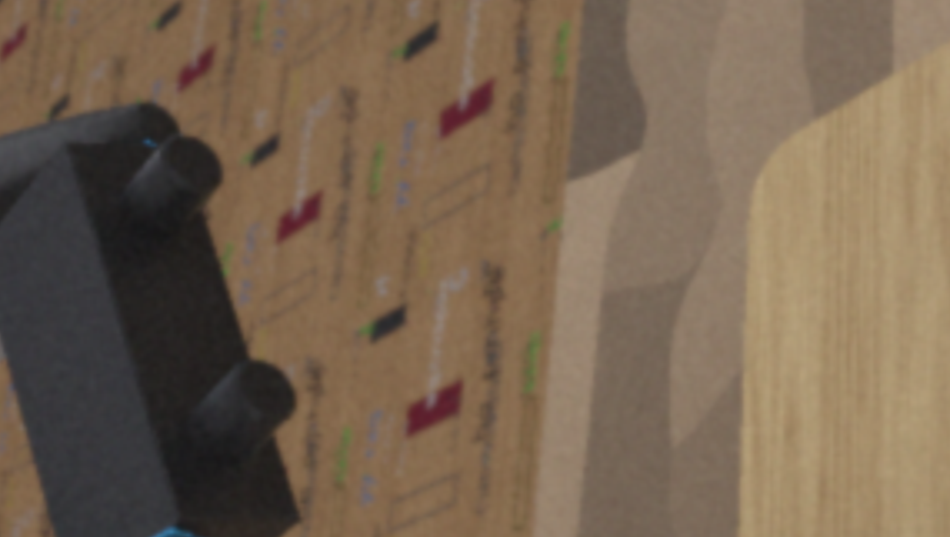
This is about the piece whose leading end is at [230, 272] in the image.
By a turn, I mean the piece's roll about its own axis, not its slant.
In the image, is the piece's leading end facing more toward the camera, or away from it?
toward
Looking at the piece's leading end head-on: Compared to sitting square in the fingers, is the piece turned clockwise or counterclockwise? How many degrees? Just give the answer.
counterclockwise, 14 deg
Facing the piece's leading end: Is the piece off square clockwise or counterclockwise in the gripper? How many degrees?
counterclockwise, 14 deg
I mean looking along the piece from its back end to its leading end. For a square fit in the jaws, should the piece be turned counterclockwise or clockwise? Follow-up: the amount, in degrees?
counterclockwise, 14 deg
